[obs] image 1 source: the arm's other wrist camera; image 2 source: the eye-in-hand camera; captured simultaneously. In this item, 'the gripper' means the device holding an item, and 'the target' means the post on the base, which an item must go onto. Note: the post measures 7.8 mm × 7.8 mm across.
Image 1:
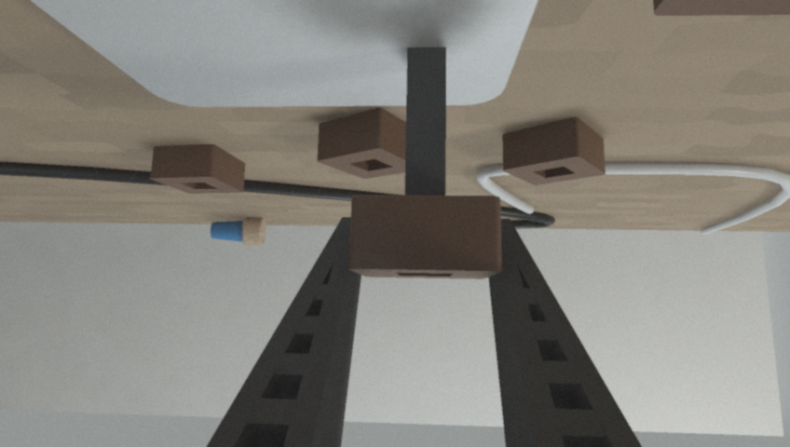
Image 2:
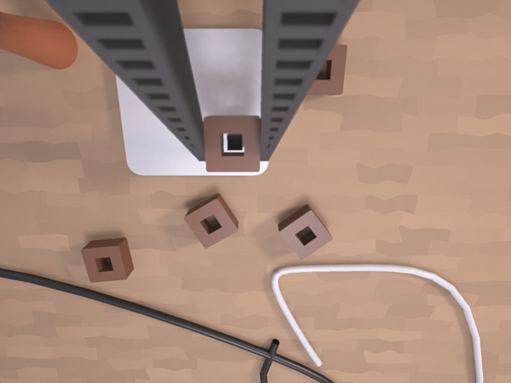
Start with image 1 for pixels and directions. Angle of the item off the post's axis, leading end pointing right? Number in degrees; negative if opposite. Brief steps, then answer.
Leading end at (425, 209)
10 mm back along its center line: (424, 261)
If it were straight, that would be at (424, 261)
The difference has a component of 0.0 px right
At about 5.25 px/mm, that's 0.0 / 5.25 = 0.0 mm
Its tail end leans asin(0.0 / 10) = 0° that way
So: 0
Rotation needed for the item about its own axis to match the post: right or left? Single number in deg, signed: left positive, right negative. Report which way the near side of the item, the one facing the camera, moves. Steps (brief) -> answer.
Across its leading end, its midline runs from (360, 209) to (490, 210)
Matched to the post, that would run from (360, 209) to (490, 210)
So it's rolled about 0°
So: 0
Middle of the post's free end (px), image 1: (425, 196)
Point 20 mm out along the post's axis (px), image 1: (424, 299)
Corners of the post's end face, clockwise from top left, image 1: (404, 192), (445, 192), (444, 201), (406, 200)
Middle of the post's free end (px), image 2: (234, 142)
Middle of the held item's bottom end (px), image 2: (234, 141)
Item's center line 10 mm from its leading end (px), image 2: (232, 144)
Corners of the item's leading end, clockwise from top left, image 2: (207, 115), (259, 115), (259, 166), (209, 166)
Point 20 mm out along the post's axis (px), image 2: (231, 149)
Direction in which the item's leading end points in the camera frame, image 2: [0.00, -0.29, 0.96]
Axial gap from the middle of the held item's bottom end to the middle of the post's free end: 2.8 mm
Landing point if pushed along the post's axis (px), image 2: (234, 140)
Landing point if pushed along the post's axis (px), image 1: (425, 195)
